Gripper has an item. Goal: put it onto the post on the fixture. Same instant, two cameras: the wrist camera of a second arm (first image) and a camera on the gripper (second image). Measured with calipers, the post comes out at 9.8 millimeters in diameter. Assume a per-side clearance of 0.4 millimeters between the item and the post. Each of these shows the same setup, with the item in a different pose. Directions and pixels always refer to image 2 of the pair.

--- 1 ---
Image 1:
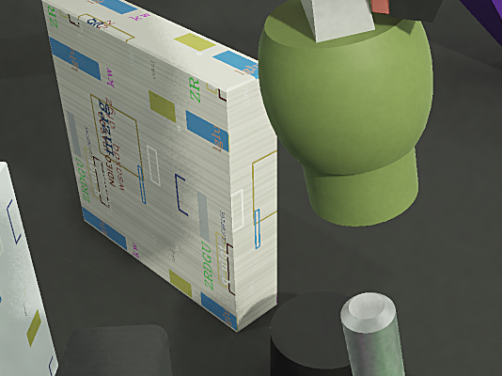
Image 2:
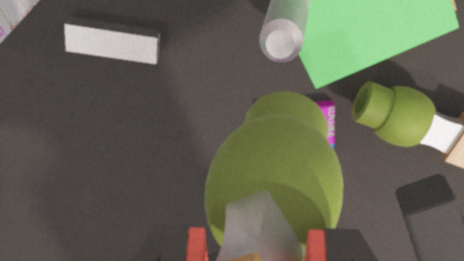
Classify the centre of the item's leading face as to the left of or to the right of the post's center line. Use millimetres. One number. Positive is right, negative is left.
4.8
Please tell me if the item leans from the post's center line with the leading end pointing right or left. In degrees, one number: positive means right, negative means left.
0
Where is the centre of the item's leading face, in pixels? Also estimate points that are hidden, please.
(285, 129)
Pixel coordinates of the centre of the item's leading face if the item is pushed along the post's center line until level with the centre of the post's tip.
(298, 61)

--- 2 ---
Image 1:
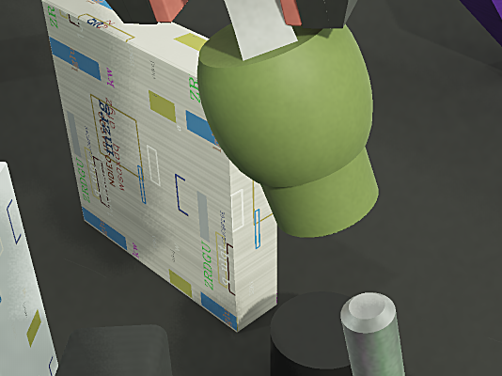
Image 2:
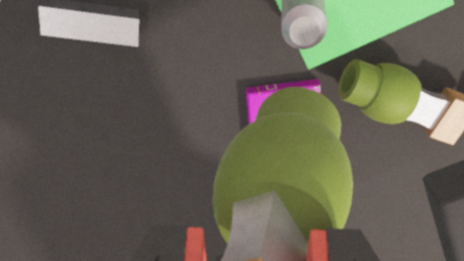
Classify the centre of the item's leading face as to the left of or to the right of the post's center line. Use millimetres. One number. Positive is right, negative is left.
-2.0
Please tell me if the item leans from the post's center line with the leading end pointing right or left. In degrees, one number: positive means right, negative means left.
8
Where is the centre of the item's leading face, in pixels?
(297, 124)
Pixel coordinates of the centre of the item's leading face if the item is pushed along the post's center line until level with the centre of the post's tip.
(296, 53)

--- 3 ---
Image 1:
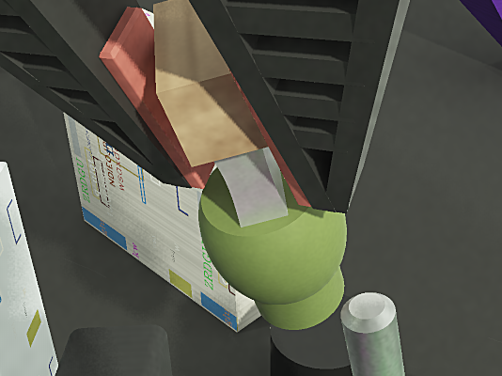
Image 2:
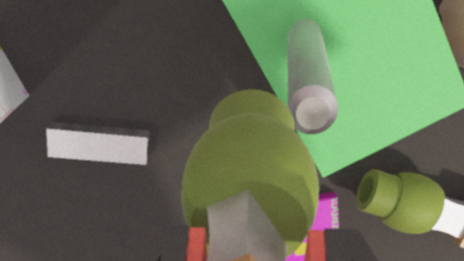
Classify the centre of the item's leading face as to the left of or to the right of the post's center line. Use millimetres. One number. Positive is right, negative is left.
-11.6
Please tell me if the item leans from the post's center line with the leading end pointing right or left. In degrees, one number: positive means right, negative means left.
-2
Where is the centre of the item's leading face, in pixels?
(251, 127)
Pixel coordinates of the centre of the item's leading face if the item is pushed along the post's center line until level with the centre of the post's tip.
(252, 122)

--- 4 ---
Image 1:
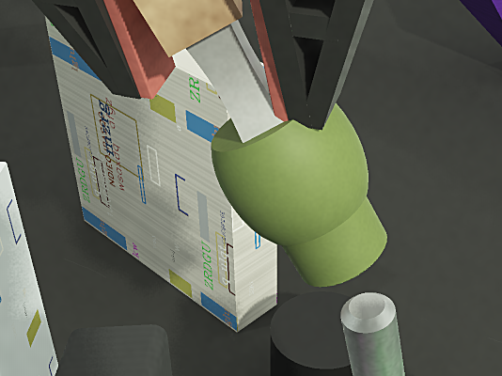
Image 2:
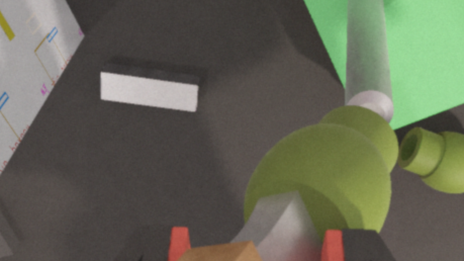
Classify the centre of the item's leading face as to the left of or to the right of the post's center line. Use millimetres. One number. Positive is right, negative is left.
-2.6
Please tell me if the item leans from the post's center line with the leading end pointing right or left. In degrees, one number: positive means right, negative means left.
19
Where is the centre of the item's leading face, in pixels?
(356, 145)
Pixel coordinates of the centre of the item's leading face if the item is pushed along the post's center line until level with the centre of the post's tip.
(355, 114)

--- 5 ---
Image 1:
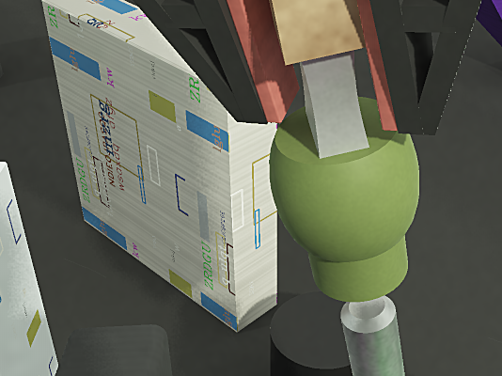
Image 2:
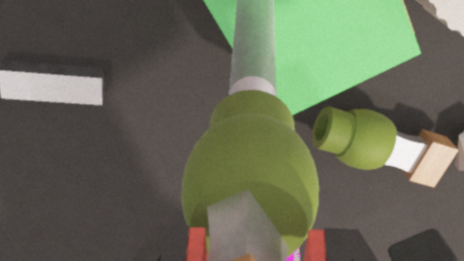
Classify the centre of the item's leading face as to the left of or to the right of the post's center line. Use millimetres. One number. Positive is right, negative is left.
0.0
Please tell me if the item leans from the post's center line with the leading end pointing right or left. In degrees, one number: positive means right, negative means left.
0
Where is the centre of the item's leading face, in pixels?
(251, 127)
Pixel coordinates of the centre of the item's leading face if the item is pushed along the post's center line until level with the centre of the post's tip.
(252, 103)
